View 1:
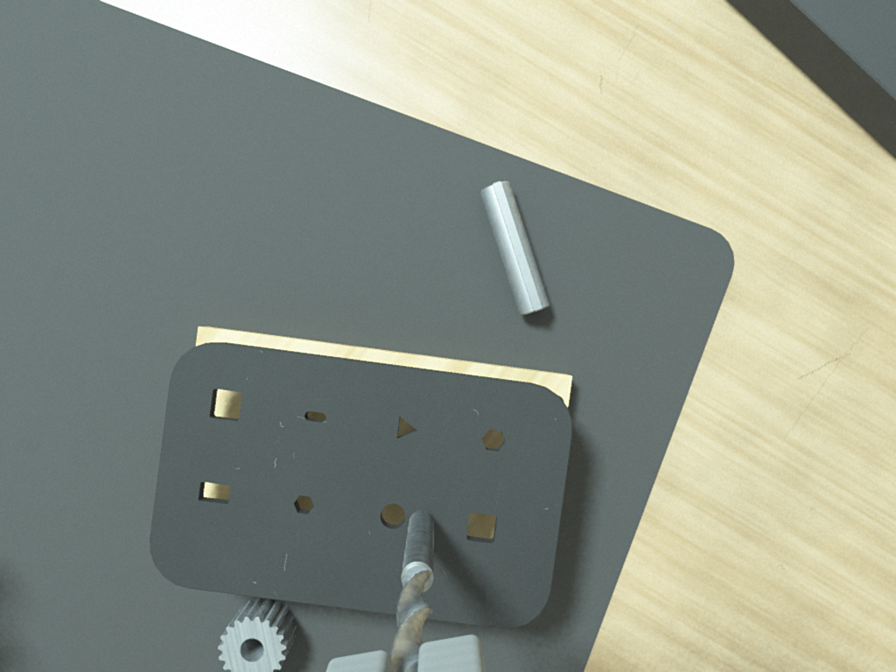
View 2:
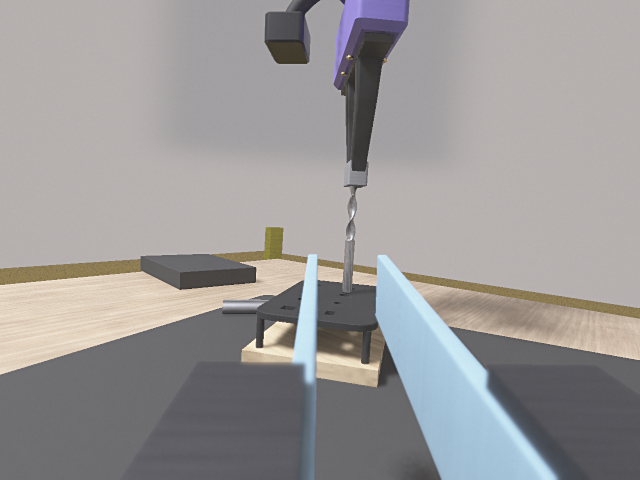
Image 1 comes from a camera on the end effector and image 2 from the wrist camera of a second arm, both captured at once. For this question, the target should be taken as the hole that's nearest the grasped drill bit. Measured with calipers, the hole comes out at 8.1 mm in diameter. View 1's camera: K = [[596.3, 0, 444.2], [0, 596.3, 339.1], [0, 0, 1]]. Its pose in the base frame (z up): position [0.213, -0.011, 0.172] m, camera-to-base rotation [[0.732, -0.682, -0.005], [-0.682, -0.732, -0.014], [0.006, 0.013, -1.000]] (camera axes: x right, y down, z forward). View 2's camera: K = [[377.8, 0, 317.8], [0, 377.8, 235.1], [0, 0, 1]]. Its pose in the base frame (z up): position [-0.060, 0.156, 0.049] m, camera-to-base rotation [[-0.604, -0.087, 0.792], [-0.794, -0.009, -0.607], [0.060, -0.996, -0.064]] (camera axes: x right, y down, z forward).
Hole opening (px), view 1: (393, 516)
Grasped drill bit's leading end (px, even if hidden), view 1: (421, 521)
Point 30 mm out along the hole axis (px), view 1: (383, 551)
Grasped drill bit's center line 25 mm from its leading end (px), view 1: (419, 550)
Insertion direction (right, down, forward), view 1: [-0.01, -0.01, 1.00]
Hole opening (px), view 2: (344, 295)
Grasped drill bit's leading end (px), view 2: (346, 292)
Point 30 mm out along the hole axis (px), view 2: (346, 257)
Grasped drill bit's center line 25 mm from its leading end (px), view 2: (348, 262)
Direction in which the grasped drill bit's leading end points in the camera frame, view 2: [-0.06, 1.00, 0.06]
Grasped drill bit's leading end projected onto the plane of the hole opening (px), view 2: (346, 292)
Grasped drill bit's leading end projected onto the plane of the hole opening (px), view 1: (421, 521)
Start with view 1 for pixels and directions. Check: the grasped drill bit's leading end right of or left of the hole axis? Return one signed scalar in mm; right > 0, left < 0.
9.3
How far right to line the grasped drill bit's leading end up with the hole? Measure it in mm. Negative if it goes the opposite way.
-9.3
